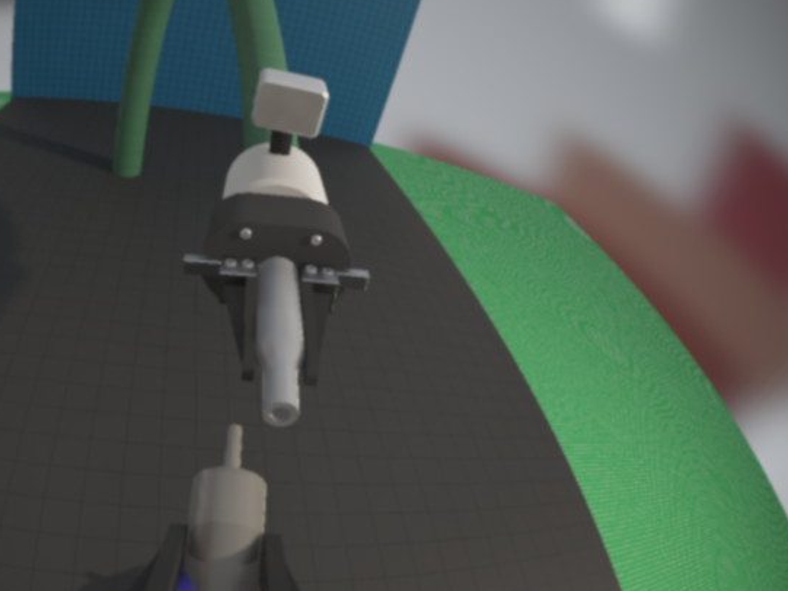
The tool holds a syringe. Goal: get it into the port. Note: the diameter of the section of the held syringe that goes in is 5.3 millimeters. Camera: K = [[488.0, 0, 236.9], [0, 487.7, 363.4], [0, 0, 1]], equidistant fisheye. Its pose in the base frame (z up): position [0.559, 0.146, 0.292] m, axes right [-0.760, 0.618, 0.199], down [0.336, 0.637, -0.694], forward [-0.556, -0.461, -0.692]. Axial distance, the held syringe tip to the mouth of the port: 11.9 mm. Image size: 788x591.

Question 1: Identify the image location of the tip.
(235, 428)
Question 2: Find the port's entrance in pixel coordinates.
(280, 414)
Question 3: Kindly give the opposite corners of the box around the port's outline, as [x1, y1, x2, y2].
[270, 407, 291, 421]
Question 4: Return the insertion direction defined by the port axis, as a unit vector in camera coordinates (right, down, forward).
[0.05, -0.66, 0.75]
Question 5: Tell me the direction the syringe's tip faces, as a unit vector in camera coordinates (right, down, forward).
[0.08, -0.74, 0.67]
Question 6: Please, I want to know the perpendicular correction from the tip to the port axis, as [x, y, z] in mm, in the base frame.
[-11.7, 10.9, -2.6]
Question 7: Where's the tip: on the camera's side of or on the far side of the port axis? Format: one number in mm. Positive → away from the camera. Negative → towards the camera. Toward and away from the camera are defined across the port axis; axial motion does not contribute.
-6.0
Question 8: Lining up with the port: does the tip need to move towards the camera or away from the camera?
Away
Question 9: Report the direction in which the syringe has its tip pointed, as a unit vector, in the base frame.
[-0.68, -0.73, 0.06]
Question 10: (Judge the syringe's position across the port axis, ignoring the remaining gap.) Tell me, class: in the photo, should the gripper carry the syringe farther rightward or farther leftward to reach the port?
It should carry it farther rightward.
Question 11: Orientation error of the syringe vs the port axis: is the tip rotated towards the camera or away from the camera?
Towards
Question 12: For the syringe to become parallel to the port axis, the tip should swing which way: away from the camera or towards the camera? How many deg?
6° away
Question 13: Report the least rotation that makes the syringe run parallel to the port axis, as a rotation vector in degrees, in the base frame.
[5, -4, 0]
